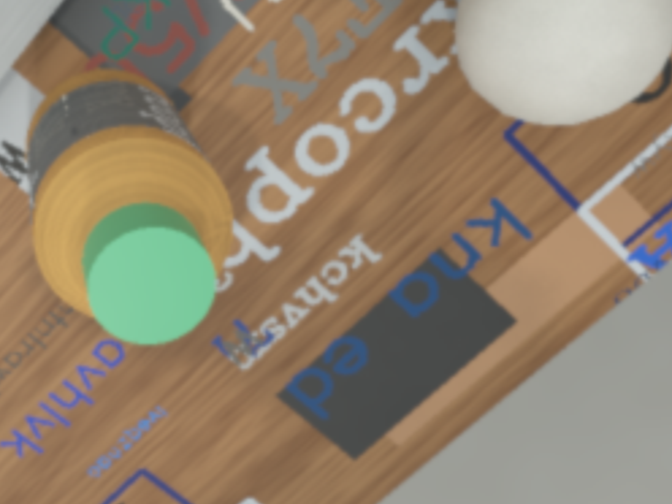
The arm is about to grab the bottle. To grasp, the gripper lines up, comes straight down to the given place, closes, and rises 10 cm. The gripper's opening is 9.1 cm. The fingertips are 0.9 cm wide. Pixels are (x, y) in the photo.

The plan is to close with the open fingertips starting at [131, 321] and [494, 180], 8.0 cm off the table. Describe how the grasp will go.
A finger hits the bottle on the way in.
